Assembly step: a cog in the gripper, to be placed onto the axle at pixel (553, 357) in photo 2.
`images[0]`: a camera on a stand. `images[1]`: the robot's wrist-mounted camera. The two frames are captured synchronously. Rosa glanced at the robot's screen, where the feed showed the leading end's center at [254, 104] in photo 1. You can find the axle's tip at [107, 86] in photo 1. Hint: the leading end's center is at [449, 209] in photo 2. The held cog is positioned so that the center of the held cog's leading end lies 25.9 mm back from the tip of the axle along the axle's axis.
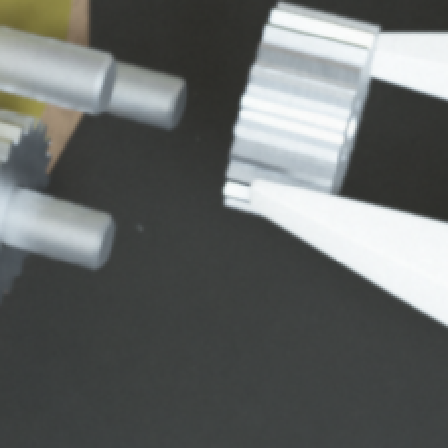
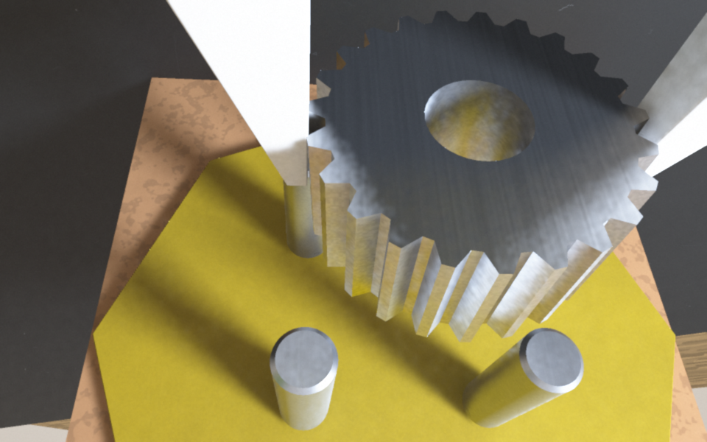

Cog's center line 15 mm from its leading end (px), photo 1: [319, 121]
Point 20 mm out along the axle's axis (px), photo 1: [196, 110]
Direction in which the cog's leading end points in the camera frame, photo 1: [-0.94, -0.25, 0.24]
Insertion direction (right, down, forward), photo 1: [-0.92, -0.26, 0.30]
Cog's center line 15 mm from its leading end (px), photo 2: [468, 153]
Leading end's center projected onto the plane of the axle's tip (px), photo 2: [420, 271]
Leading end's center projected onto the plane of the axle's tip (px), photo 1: [147, 75]
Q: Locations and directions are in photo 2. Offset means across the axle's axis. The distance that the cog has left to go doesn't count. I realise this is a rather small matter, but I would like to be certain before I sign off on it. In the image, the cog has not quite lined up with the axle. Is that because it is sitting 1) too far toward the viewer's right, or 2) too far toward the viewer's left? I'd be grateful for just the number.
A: 2
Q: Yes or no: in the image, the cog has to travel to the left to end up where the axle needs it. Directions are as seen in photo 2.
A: No
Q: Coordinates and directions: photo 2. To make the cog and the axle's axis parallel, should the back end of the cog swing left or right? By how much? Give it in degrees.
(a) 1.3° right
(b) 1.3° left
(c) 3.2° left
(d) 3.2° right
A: d
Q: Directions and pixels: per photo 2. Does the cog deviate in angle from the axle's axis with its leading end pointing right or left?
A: Right
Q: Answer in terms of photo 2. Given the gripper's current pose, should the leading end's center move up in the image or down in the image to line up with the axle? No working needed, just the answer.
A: Down
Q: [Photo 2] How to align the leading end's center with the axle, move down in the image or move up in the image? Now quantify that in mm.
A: 18.4 mm down
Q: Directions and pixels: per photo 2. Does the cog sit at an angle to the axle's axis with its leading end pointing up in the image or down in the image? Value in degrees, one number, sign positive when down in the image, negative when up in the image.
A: 2.6
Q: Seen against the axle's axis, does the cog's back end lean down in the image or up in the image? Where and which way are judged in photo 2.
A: Up
